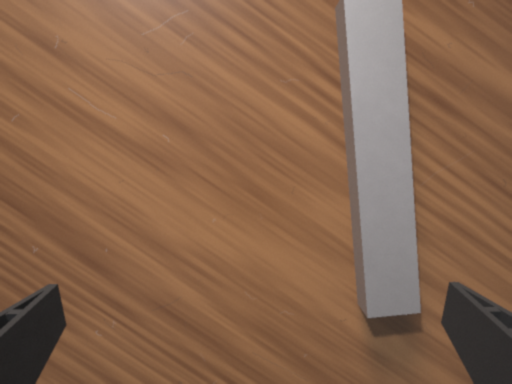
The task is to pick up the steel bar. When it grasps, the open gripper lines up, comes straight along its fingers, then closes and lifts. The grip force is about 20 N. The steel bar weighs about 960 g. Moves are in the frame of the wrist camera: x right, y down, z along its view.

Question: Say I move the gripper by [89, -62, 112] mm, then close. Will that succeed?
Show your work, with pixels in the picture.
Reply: Open fingertips: [316, 137] and [506, 137]
Their height above the table: 17 mm
Way in: clear.
The fingers overlap it by 7 mm from their tips.
Width at the pads: 31 mm
Once gripped, the pads press on it head-on.
Weight: about 960 g
Center of mass: [377, 159]
The pads can hold that.
Answer: Yes

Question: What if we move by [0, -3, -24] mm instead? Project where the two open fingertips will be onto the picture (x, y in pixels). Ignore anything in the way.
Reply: [10, 322] and [495, 319]

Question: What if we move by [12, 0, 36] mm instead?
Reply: [141, 277] and [430, 275]

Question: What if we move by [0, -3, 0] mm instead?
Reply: [62, 294] and [444, 292]

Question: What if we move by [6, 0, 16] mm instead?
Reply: [105, 290] and [440, 289]
